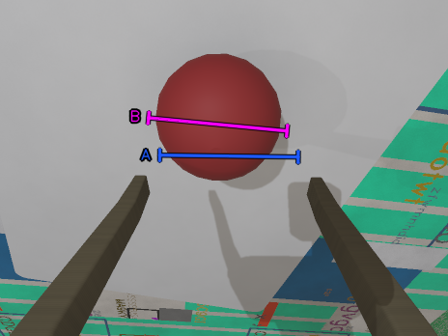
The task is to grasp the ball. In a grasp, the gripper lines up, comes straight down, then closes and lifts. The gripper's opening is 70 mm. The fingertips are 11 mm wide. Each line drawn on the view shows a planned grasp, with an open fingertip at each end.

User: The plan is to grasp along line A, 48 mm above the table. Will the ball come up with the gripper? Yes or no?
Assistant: No
